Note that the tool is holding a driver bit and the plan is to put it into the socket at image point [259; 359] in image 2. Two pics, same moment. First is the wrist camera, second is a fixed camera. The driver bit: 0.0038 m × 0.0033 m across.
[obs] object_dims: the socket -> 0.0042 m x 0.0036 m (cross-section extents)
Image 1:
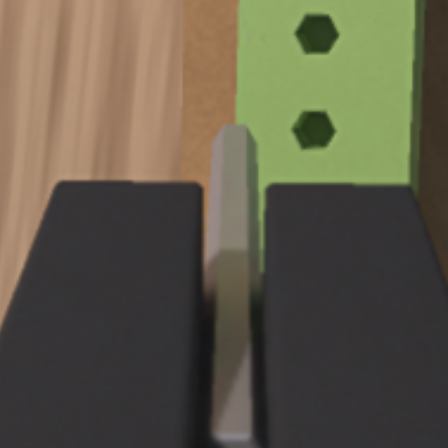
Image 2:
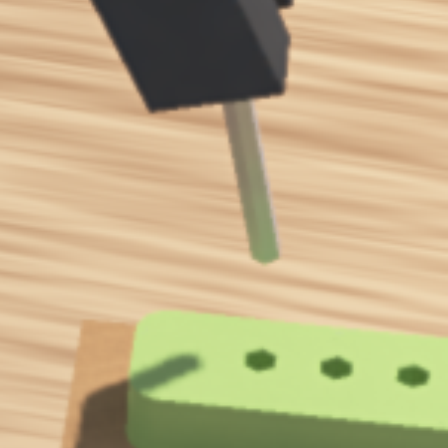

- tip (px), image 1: (234, 142)
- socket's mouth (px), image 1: (314, 131)
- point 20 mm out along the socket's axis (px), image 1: (274, 150)
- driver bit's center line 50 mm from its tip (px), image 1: (232, 348)
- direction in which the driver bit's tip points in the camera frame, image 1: [-0.02, -0.27, 0.96]
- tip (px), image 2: (266, 253)
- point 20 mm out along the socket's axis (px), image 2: (268, 230)
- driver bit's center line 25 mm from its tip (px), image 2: (240, 117)
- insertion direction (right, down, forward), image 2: [0.09, 0.79, 0.60]
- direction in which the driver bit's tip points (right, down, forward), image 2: [0.29, 0.65, 0.70]
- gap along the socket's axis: 12.4 mm
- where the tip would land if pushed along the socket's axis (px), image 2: (261, 333)
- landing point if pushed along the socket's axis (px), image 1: (262, 131)
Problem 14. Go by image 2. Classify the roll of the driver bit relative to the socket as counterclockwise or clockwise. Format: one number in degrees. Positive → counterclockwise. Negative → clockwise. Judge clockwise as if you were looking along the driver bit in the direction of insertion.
0
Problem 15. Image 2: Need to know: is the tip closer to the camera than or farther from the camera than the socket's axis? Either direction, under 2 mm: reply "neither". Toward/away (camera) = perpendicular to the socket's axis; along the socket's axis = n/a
farther
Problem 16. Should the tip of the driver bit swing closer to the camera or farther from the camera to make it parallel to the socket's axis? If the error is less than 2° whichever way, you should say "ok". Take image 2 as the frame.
closer
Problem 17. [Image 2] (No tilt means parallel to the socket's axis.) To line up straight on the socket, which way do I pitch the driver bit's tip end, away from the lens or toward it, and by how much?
Toward the lens, 12°
